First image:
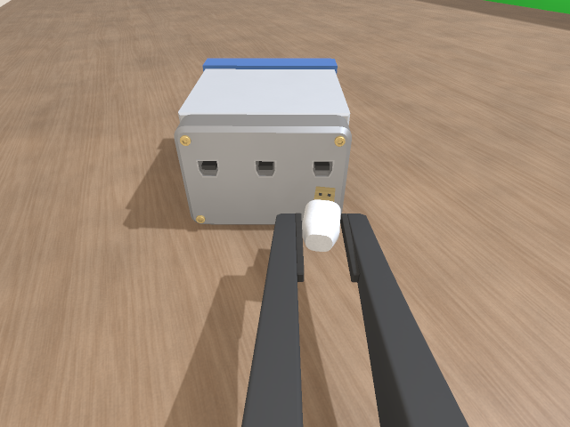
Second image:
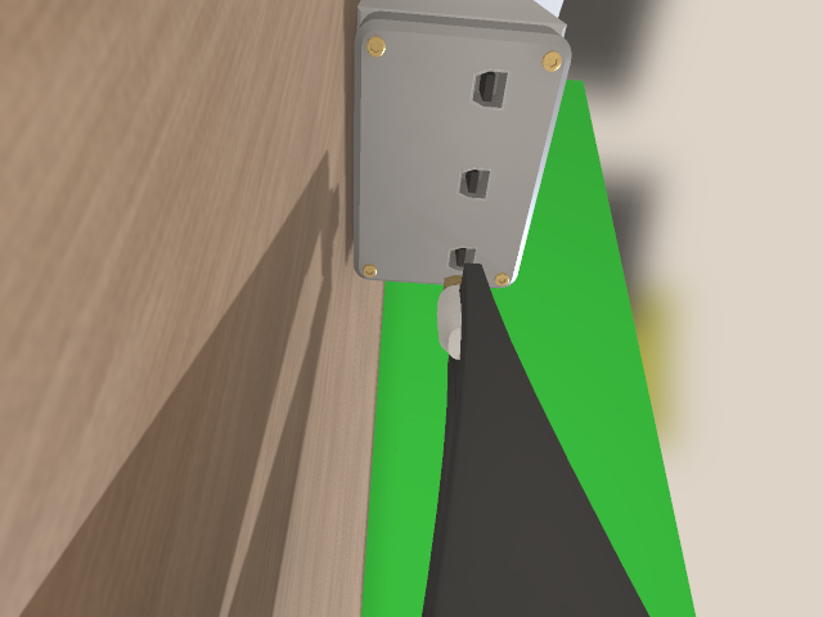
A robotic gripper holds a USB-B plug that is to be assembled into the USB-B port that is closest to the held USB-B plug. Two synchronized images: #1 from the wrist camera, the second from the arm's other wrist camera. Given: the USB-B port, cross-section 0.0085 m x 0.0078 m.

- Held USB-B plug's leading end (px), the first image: x=325, y=193
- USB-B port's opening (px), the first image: x=322, y=169
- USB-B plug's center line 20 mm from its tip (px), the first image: x=321, y=224
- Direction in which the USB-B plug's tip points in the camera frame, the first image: [0.16, -0.62, 0.77]
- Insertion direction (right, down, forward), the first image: [0.01, -0.62, 0.78]
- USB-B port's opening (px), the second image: x=461, y=259
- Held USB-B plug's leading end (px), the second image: x=455, y=287
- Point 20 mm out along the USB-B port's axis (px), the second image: x=466, y=297
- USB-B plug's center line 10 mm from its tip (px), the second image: x=458, y=303
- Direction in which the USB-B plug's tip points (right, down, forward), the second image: [0.00, -0.49, 0.87]
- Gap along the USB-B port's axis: 15 mm
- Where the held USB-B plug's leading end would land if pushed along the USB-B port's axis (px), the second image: x=452, y=258
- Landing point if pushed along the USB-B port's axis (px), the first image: x=322, y=174
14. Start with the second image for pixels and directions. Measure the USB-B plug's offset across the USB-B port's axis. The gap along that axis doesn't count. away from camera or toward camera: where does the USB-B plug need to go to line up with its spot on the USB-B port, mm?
away from camera, 1 mm
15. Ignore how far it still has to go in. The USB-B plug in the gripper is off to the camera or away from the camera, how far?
To the camera, 1 mm.
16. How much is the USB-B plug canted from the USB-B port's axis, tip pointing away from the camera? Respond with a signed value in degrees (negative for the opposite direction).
9
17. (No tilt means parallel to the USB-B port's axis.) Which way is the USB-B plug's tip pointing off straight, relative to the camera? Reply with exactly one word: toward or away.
away
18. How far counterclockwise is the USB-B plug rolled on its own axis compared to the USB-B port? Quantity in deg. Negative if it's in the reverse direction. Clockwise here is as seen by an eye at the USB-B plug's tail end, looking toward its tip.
0
